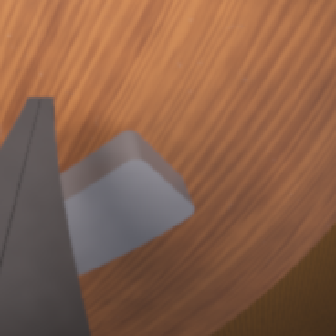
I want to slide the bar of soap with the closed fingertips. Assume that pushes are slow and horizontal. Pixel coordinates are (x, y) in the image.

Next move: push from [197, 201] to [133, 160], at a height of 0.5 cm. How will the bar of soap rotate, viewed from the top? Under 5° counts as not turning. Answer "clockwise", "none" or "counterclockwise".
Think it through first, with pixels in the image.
In the image, it goes mostly left.
The center of mass is at [101, 211]. Projected to the push's height, it's at [100, 201].
The push's line passes above the center of mass.
Pushing left, above the center of mass, turns it counterclockwise.
Answer: counterclockwise
